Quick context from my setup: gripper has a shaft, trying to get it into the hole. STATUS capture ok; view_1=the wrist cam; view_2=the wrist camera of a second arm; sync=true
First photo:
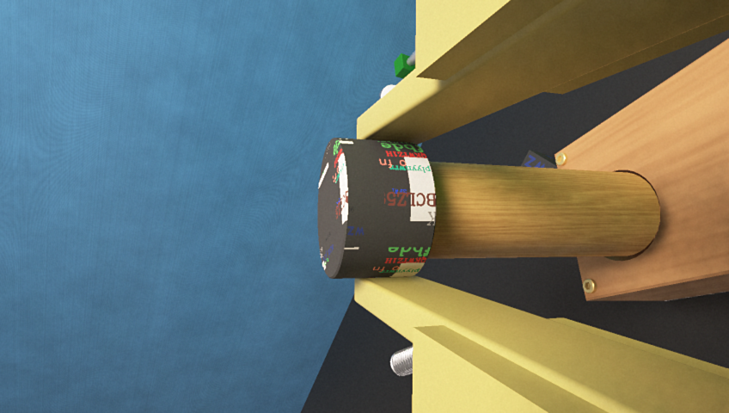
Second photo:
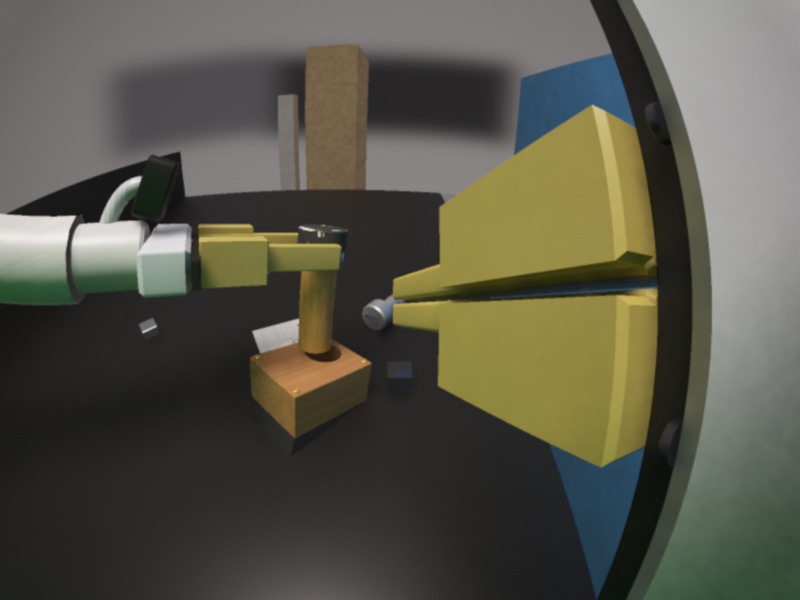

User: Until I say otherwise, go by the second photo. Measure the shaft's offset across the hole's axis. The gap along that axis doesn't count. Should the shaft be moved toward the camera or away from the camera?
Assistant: away from the camera
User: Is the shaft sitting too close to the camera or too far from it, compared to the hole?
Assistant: Too close
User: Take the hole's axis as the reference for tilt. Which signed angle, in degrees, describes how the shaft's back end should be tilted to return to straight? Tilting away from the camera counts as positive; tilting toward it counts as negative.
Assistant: -2°
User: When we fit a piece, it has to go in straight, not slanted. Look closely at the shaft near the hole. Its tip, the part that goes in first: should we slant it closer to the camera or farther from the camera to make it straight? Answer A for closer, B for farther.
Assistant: B
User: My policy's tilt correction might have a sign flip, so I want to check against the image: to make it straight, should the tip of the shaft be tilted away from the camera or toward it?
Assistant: The tip should be tilted away from the camera.
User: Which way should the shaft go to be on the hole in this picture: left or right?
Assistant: right
